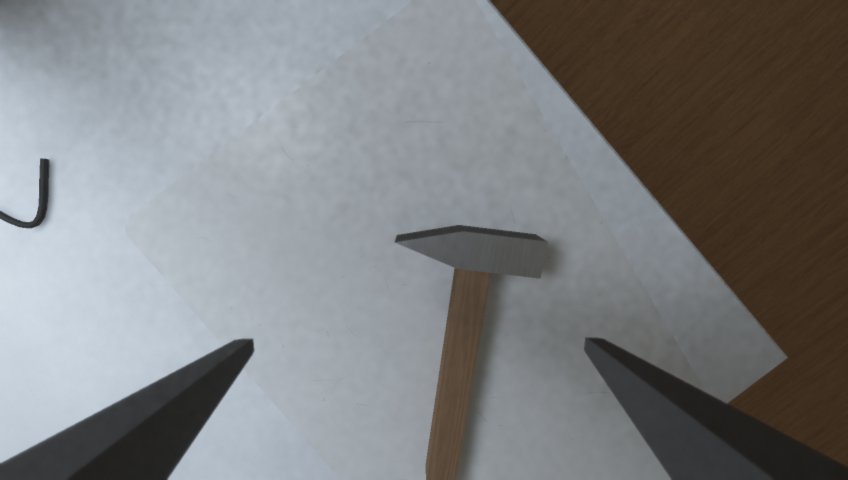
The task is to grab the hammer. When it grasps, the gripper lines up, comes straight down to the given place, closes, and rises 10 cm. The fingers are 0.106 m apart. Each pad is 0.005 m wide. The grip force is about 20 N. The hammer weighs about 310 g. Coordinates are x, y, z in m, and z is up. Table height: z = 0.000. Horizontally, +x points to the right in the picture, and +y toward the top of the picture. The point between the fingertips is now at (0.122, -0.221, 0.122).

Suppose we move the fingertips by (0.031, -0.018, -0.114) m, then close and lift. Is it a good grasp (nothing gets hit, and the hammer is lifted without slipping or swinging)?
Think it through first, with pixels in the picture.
Open fingertips: (385, 282) and (552, 282)
Their height above the table: 0.008 m
Way in: clear.
The fingers overlap it by 0.009 m from their tips.
Width at the pads: 0.020 m
Once gripped, the pads press on it about 5° from head-on.
Weight: about 310 g
Center of mass: (478, 263), 0.014 m horizontally from the middle of where it's gripped
The pads can hold that.
Answer: Yes.

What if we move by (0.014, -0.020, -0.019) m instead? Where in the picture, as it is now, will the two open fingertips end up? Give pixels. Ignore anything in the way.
(317, 368) and (594, 367)

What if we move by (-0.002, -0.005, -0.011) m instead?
(264, 341) and (564, 340)

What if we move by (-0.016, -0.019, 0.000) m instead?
(210, 398) and (530, 397)

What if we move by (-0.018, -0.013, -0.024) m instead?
(238, 345) and (509, 344)

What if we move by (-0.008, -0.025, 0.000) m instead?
(236, 415) and (553, 413)

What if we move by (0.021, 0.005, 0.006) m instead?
(313, 337) and (662, 336)

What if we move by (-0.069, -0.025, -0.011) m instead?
(82, 394) and (376, 393)

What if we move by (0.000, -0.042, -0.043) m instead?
(304, 384) and (535, 383)
